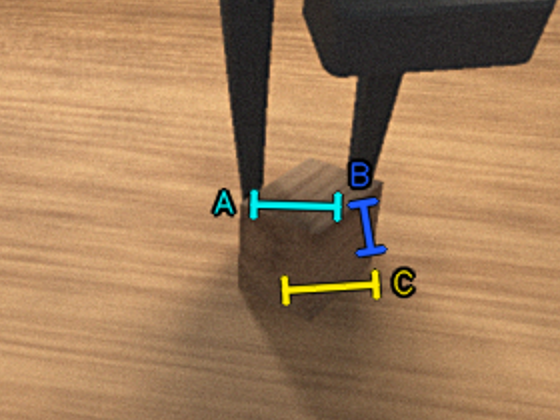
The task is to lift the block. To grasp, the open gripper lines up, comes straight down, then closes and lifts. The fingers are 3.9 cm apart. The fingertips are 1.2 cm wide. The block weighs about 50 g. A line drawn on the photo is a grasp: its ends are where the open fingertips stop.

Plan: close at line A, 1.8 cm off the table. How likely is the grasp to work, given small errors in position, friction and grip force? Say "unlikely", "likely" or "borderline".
unlikely
